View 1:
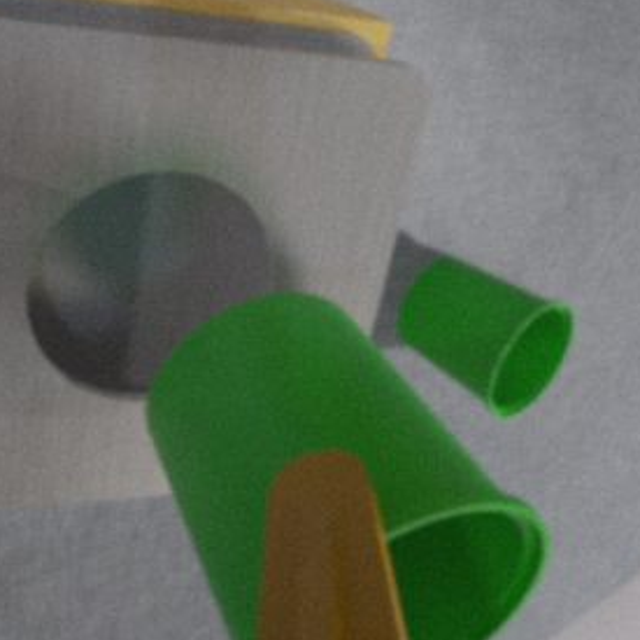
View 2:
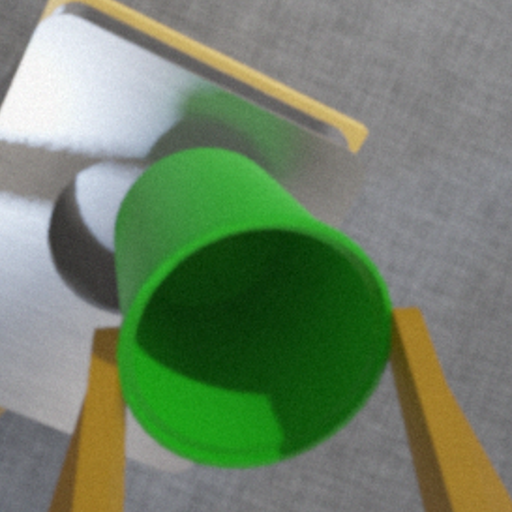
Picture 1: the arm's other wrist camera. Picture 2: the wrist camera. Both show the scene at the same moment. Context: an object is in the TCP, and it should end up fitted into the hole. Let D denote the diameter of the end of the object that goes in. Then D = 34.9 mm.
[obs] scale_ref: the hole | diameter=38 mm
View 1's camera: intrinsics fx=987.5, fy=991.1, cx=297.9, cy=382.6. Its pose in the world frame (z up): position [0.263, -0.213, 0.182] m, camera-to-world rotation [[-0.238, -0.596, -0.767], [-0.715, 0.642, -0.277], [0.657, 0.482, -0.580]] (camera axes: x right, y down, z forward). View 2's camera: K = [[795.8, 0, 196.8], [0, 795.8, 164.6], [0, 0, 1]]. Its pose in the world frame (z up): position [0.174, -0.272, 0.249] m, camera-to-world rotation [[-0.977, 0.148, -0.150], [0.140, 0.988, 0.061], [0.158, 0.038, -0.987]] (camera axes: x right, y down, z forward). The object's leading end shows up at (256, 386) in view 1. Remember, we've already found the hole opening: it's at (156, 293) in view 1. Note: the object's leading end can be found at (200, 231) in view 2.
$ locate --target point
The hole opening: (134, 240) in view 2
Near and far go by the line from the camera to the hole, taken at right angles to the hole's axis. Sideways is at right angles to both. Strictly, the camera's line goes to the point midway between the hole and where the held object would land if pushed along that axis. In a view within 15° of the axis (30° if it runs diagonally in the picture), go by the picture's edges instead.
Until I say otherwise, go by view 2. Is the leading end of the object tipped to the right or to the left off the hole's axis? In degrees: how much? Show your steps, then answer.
Leading end at (200, 231)
30 mm back along its center line: (237, 303)
If it were straight, that would be at (203, 306)
The difference has a component of 33.4 px to the right
At about 6.07 px/mm, that's 33.4 / 6.07 = 5.5 mm
Its rear end leans asin(5.5 / 30) = 11° that way, so its leading end points to the left
So: 11 deg left

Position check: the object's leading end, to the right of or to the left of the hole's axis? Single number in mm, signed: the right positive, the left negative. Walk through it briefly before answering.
Leading end at (200, 231), hole at (134, 240)
Gap along the axis ≈ 12.4 mm
Pushed straight in, it lands at (199, 207)
Its miss has a component of 63.1 px to the right
Scale that way ≈ 4.64 px/mm
Offset = 63.1 / 4.64 = 13.6 mm
So: 13.6

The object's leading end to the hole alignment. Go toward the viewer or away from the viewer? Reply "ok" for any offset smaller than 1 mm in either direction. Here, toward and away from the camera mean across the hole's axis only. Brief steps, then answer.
View 2: leading end at (200, 231), hole at (134, 240)
View 1: leading end at (256, 386), hole at (156, 293)
Let g be the gap along the axis, d the offset away from view 2's camera, and s the offset to the right in view 2
s ≈ 13.6 mm
In view 2 it looks -3.6 mm out along the axis: 0.42 g + 0.9 d - 0.08 s = -3.6
In view 1 it looks 19.3 mm out along the axis: 0.53 g - 0.17 d + 0.83 s = 19.3
Solving: g = 12.4 mm, d = -8.6 mm
So: Away
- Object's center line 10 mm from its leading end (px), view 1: (284, 432)
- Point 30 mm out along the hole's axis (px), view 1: (222, 402)
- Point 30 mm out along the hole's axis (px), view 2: (124, 309)
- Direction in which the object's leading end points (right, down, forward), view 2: [-0.20, -0.32, 0.93]
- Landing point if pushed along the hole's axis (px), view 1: (229, 345)

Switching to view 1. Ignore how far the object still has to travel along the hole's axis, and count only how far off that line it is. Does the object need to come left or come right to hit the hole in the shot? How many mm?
Left, 5.1 mm

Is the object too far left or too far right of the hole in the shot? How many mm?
Right, 5.1 mm
